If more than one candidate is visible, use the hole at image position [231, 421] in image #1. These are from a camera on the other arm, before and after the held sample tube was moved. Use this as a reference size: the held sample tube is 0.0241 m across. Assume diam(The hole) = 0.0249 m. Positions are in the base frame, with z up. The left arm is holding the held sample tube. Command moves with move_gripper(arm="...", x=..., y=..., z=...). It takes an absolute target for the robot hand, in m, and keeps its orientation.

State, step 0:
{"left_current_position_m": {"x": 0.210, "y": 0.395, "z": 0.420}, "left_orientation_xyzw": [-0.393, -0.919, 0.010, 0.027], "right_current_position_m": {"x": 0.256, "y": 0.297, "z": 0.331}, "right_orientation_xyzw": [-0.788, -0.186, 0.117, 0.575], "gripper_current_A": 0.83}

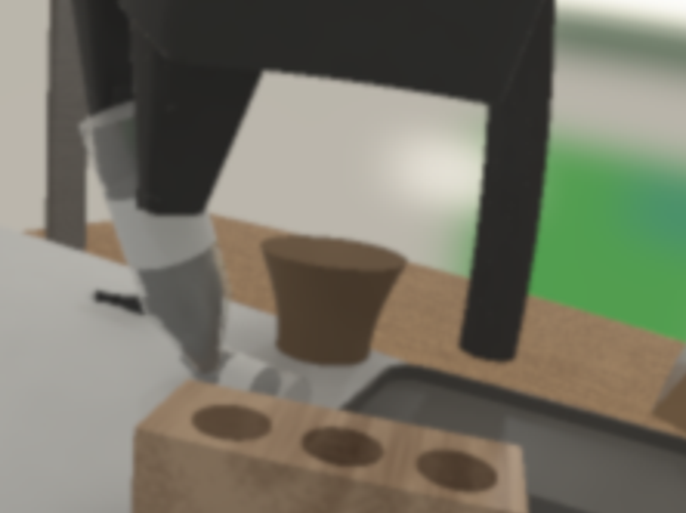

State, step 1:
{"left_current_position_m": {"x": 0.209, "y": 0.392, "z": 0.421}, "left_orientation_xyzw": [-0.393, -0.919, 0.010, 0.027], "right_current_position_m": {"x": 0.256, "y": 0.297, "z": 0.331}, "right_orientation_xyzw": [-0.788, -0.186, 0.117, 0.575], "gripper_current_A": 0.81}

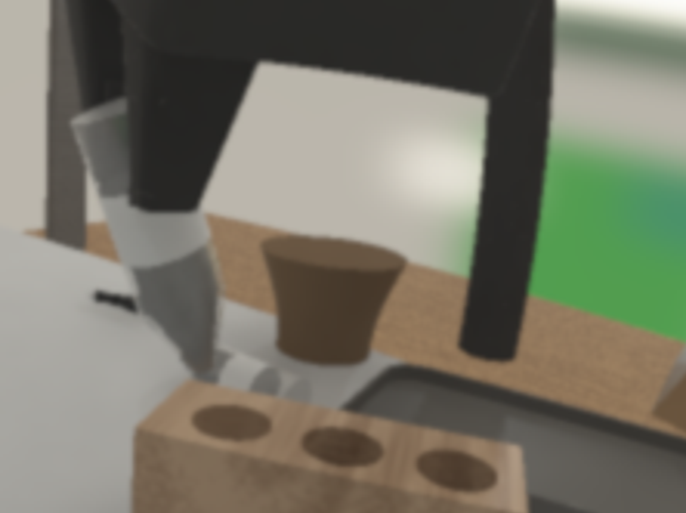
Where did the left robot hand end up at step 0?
{"x": 0.210, "y": 0.395, "z": 0.420}
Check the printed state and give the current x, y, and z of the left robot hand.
{"x": 0.209, "y": 0.392, "z": 0.421}
